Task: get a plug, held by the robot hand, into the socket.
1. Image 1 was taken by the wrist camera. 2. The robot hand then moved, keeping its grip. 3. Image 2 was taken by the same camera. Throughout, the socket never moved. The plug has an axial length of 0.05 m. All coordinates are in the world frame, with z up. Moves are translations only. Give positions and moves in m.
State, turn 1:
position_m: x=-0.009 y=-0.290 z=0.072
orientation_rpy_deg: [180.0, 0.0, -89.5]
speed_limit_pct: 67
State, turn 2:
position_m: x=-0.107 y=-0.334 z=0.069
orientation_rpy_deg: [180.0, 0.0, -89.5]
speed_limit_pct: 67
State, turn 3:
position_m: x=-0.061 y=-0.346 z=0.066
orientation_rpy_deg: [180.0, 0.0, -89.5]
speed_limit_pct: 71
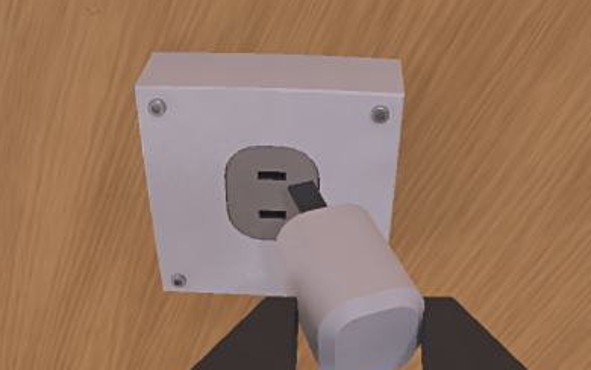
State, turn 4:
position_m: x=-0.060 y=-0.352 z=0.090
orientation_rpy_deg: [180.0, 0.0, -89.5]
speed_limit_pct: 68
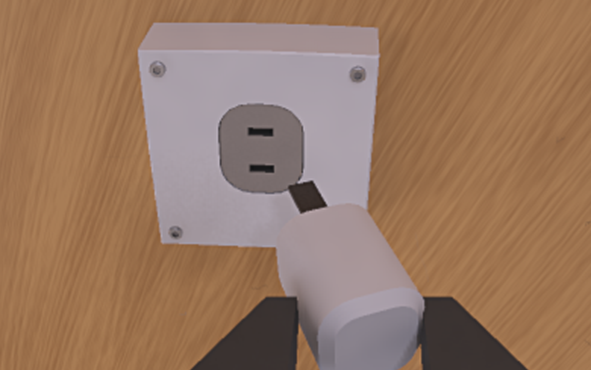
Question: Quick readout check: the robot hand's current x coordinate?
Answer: -0.060
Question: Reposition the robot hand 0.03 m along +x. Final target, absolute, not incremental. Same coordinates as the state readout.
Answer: x=-0.030 y=-0.352 z=0.090
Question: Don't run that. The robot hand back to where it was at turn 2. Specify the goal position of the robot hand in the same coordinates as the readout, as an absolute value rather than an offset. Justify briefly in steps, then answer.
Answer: Now at x=-0.060 y=-0.352 z=0.090
Move by x=-0.047 y=0.018 z=-0.021
x: -0.060 - 0.047 = -0.107
y: -0.352 + 0.018 = -0.334
z: 0.090 - 0.021 = 0.069
Answer: x=-0.107 y=-0.334 z=0.069
